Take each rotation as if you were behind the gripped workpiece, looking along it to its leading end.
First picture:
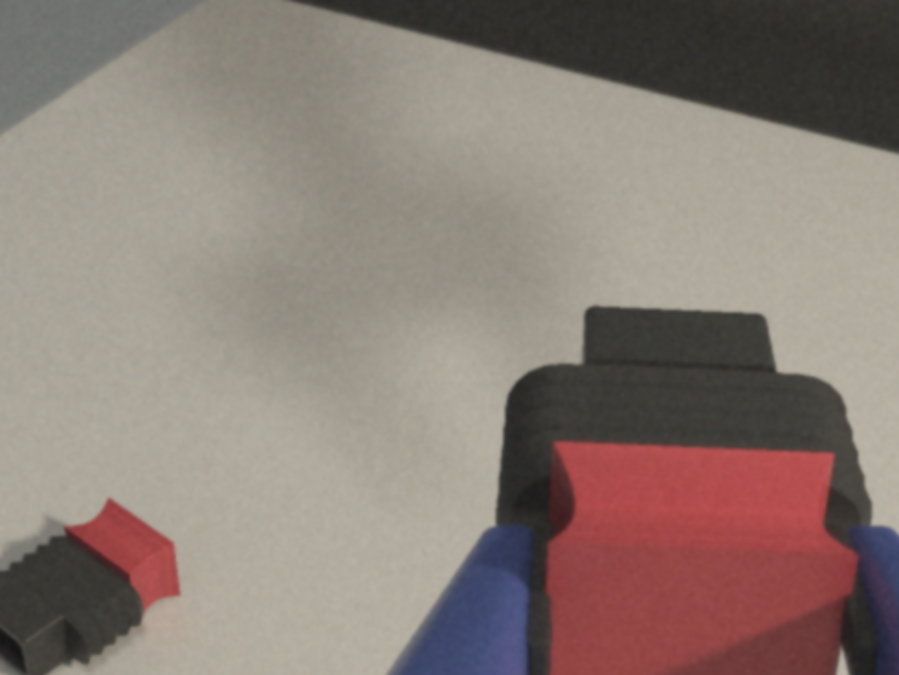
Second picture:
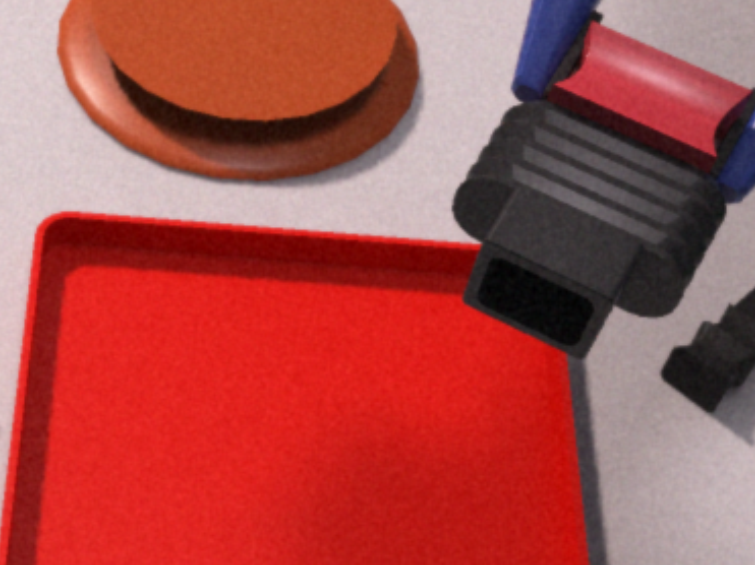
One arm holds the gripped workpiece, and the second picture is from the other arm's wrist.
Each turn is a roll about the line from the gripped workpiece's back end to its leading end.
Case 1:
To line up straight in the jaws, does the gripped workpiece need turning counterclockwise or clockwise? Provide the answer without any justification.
Counterclockwise
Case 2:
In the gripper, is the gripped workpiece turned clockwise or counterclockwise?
Clockwise
